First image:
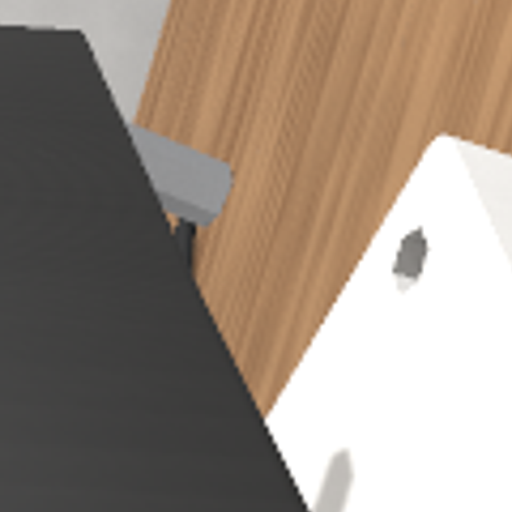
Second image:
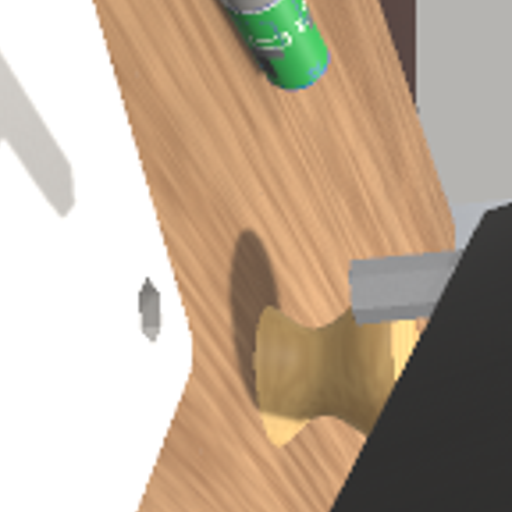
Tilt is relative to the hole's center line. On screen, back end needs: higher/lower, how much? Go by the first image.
Lower, 6°
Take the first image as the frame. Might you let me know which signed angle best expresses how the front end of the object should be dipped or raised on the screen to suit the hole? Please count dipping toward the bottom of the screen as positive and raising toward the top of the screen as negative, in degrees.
-6°
